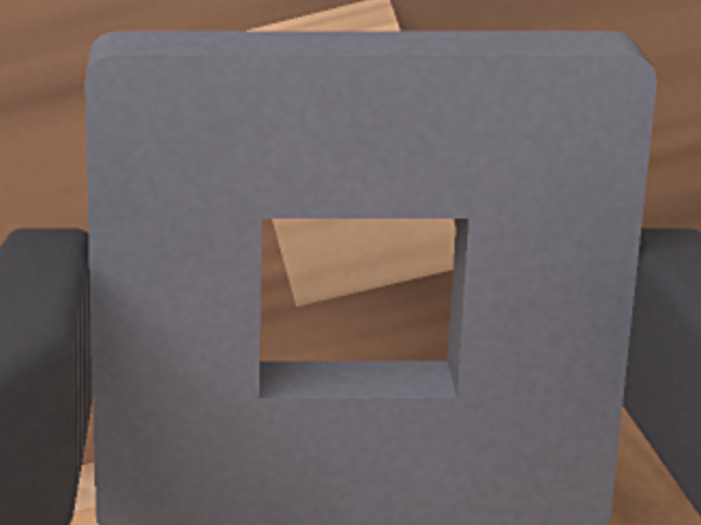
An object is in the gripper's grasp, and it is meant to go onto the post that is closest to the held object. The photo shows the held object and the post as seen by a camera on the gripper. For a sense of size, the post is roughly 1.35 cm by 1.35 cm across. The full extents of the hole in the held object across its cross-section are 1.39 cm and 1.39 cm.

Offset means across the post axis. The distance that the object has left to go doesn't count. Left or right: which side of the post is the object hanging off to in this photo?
left

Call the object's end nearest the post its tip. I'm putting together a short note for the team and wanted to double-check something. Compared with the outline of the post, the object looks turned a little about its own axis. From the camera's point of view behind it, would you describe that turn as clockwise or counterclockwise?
Clockwise

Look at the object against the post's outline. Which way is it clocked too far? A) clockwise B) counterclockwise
A

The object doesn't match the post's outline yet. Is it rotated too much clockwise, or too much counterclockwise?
It's rotated too much clockwise.
